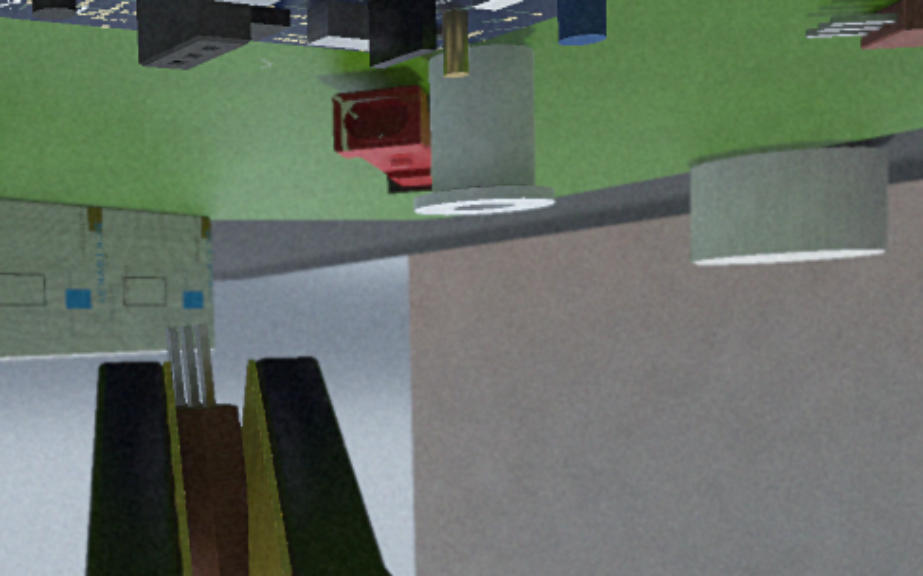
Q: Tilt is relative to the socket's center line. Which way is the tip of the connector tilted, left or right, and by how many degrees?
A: Left, 4 degrees
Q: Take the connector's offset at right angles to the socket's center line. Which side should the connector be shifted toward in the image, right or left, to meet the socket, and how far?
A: Right, 2 mm
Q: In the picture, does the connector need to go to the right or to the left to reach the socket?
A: It needs to go to the right.
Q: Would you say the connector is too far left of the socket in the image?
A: Yes
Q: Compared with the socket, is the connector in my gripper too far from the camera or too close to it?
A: It's too close to the camera.
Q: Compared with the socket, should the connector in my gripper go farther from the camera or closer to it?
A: It should go farther from the camera.
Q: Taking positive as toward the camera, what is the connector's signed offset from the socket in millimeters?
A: +5 mm
